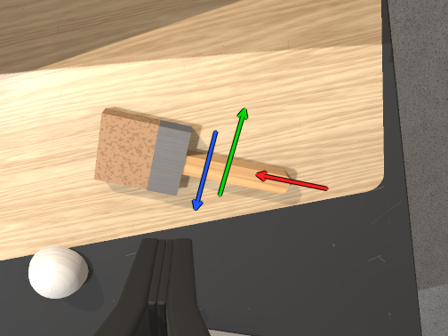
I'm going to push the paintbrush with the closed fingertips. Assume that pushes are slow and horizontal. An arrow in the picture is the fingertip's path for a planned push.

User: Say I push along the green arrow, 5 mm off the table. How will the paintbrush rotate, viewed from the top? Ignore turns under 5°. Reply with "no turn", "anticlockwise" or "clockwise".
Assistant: anticlockwise
